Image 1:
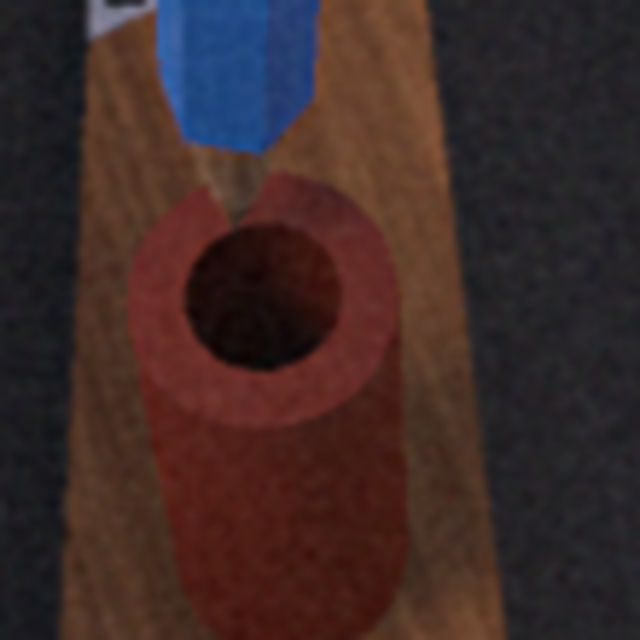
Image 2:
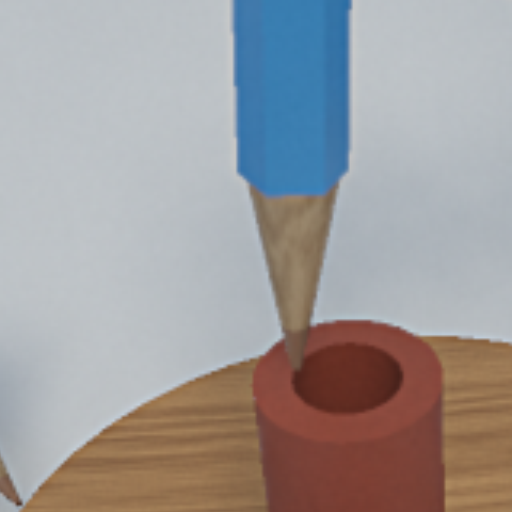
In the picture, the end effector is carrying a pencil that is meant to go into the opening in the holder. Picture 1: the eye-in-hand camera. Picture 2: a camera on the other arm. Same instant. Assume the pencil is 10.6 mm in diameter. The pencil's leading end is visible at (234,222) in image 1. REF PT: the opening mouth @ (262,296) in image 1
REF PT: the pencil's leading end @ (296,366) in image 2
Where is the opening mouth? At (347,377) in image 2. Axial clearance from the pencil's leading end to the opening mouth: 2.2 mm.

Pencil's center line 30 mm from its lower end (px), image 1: (236,38)
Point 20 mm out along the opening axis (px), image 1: (248,171)
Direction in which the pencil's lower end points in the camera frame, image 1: [-0.03, 0.58, 0.81]
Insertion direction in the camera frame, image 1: [0.03, 0.62, 0.79]
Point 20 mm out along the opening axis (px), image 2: (336,217)
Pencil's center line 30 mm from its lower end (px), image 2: (292,103)
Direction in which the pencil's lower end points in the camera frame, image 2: [-0.01, 0.88, 0.47]
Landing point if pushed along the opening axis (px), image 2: (297,383)
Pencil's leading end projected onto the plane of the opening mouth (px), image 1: (236,235)

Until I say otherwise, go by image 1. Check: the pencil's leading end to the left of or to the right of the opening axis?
Left

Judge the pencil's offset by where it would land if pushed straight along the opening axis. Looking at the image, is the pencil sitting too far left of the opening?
Yes

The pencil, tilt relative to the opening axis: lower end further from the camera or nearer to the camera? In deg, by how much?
Further, 3 degrees

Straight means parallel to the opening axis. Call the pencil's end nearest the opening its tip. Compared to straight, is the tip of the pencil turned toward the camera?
No

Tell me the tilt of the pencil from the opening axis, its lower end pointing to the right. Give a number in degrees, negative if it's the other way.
-3

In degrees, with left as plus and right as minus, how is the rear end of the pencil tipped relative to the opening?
-3°

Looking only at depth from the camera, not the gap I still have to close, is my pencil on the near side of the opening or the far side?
It's on the far side.
